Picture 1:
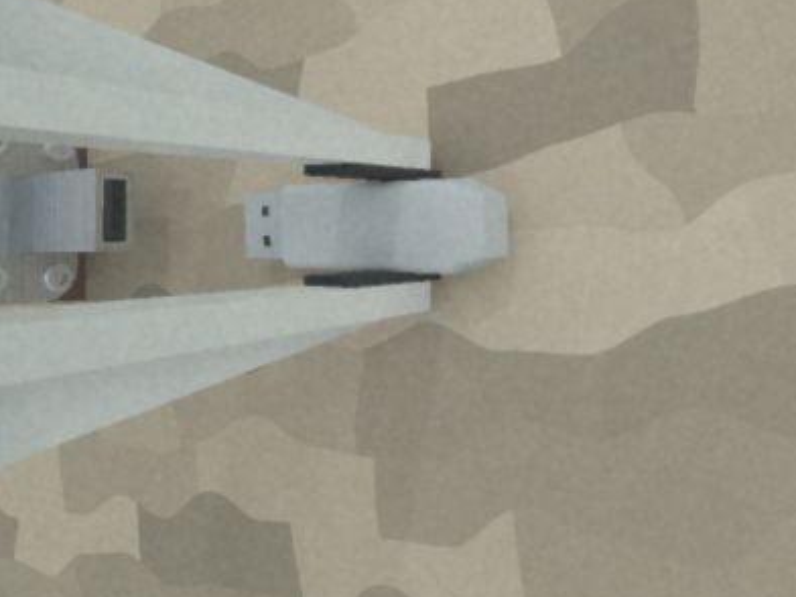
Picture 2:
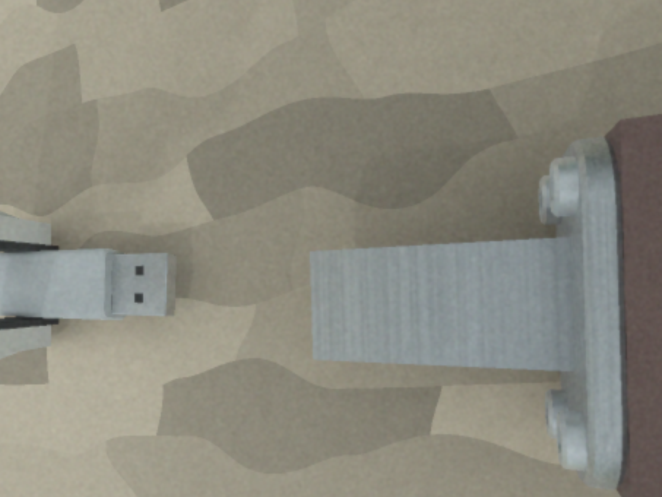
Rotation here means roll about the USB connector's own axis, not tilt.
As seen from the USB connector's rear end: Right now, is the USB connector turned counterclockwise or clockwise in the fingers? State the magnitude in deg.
counterclockwise, 3°

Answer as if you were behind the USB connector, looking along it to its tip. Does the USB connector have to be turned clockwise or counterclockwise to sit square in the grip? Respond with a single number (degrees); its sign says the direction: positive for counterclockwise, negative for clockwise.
-3

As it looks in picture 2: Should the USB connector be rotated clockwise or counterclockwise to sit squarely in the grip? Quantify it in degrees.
counterclockwise, 3°
